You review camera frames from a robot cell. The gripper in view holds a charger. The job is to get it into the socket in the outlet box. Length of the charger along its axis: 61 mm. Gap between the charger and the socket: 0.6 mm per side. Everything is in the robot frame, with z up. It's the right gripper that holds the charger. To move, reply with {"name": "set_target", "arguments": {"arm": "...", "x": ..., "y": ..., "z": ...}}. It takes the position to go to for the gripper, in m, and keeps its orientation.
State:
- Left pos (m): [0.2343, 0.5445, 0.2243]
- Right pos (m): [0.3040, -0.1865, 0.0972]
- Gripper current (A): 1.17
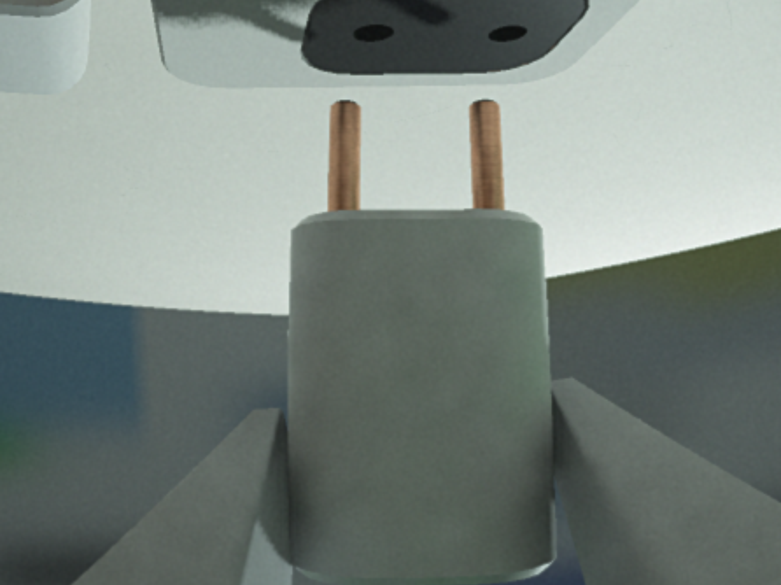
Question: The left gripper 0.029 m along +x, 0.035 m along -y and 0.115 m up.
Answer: {"name": "set_target", "arguments": {"arm": "left", "x": 0.2633, "y": 0.5095, "z": 0.3393}}
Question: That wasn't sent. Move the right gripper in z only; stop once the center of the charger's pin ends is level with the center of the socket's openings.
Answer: {"name": "set_target", "arguments": {"arm": "right", "x": 0.3040, "y": -0.1865, "z": 0.0891}}
